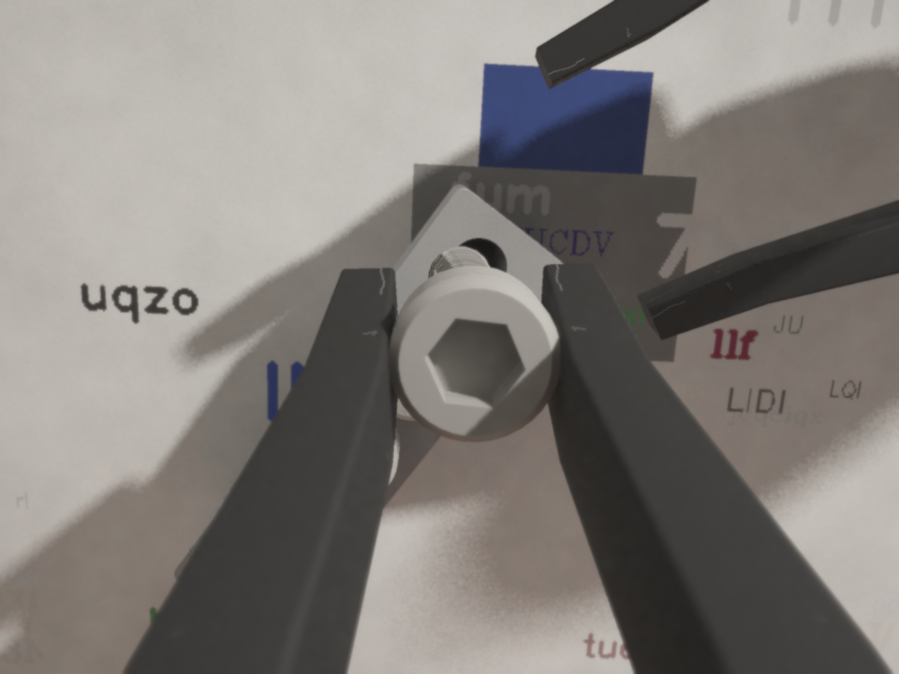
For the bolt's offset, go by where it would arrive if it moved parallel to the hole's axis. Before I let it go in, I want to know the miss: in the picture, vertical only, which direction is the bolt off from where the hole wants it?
Up
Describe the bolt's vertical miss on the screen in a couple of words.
Too far up
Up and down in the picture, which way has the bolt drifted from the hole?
Up
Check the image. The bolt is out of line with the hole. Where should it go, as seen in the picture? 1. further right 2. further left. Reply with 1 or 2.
1
